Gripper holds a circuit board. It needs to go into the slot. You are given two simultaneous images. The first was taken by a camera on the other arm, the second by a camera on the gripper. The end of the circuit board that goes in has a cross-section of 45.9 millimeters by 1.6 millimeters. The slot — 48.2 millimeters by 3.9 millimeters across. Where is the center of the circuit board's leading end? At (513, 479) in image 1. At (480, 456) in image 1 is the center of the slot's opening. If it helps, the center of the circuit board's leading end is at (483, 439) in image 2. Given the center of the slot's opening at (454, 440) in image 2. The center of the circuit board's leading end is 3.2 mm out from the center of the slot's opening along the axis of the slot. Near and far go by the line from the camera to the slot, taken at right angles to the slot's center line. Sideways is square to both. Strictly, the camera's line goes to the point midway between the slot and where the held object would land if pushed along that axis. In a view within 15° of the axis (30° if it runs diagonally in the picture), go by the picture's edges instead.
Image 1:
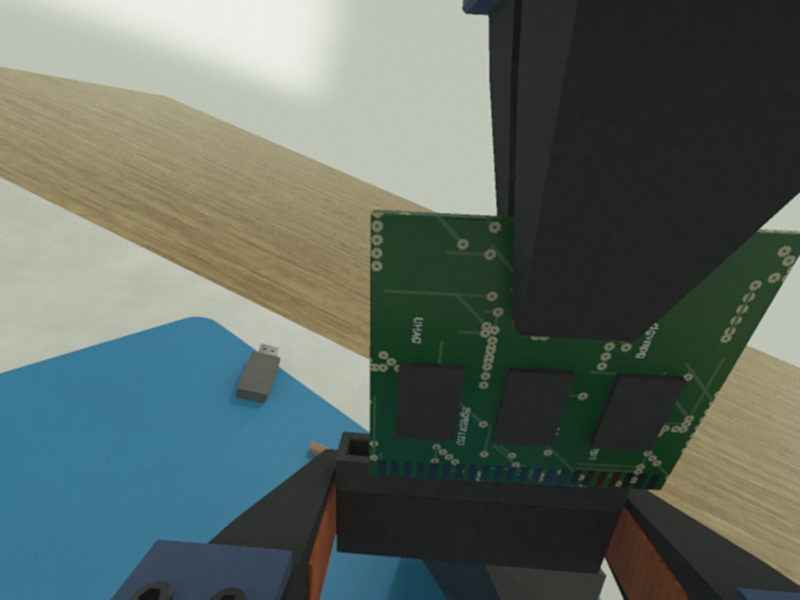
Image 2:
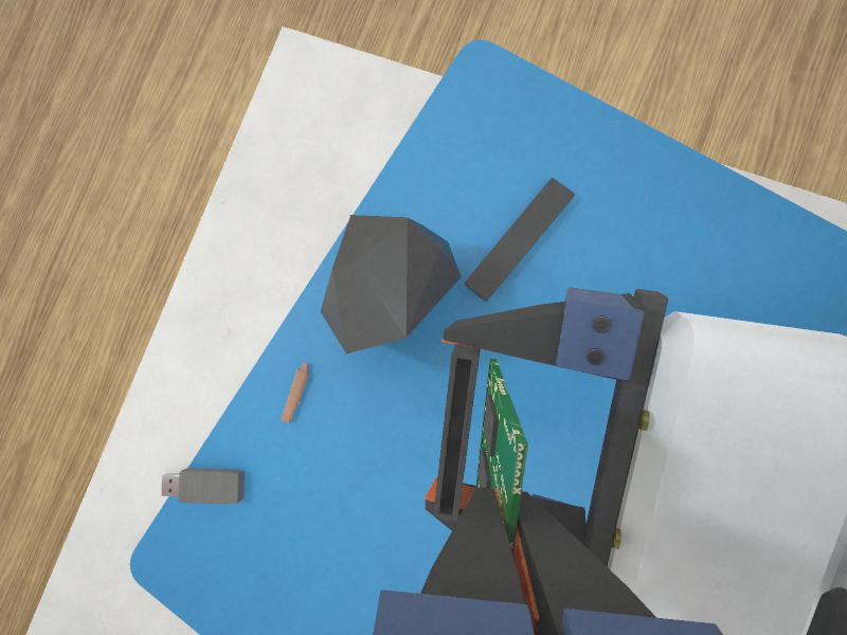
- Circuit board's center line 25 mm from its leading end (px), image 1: (549, 353)
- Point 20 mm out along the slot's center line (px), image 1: (496, 360)
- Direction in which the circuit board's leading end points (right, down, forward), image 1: [-0.04, 0.87, 0.49]
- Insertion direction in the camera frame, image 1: [-0.06, 0.92, 0.38]
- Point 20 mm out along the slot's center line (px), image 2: (445, 482)
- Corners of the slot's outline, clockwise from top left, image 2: (457, 358), (471, 360), (452, 515), (439, 513)
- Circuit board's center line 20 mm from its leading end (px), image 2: (492, 485)
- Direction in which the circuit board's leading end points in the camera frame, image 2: [0.05, -0.22, 0.97]
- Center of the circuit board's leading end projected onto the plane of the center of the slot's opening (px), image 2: (484, 433)
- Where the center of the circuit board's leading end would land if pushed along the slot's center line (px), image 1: (510, 493)
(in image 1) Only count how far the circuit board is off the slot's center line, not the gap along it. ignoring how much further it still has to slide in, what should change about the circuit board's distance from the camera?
make it farther
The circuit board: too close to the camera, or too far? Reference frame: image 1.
Too close
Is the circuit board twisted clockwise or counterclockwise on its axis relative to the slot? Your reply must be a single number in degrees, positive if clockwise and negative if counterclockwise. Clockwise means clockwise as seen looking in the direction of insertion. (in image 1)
-1
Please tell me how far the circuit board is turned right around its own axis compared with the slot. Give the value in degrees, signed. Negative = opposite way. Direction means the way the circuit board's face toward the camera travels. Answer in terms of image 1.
1
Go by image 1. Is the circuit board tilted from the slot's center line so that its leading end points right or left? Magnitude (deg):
Left, 2°
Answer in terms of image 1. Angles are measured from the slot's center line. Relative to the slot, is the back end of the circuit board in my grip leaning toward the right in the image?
Yes
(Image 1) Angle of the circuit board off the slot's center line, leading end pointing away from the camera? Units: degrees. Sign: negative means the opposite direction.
7
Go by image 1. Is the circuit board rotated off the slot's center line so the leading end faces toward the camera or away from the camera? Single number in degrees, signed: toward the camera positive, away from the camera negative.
-7
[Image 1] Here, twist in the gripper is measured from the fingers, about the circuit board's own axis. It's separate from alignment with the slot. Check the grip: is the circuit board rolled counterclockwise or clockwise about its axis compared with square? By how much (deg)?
0°
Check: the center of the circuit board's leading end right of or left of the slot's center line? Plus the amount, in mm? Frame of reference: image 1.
Right, 6 mm
